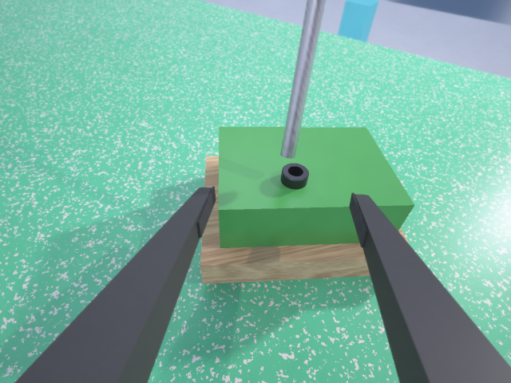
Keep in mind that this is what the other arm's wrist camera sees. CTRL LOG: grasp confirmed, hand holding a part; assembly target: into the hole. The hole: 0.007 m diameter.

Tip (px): (287, 155)
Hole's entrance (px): (295, 171)
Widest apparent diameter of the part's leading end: 15 px
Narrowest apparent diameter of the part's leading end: 5 px
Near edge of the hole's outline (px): (294, 176)
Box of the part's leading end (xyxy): [280, 153, 294, 158]
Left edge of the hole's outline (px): (287, 169)
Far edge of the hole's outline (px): (296, 166)
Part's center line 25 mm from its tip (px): (298, 96)
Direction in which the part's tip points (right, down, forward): [-0.13, 0.90, 0.43]
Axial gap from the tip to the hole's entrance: 7.4 mm
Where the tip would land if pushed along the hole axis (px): (285, 168)
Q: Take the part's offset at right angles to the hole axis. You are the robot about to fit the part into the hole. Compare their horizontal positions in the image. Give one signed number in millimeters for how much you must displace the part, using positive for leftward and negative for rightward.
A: -4.7 mm
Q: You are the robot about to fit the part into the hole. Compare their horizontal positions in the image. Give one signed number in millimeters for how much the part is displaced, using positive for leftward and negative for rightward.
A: +4.7 mm
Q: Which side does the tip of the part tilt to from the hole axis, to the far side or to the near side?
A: Near side
